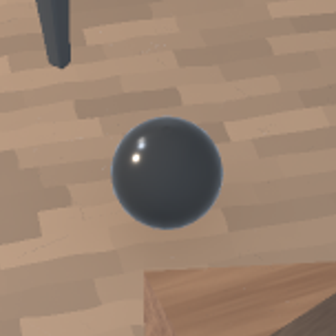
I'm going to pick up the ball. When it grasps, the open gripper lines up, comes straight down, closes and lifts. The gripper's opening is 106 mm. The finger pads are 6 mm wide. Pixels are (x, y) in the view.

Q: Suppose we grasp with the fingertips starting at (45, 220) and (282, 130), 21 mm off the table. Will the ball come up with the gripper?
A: Yes.
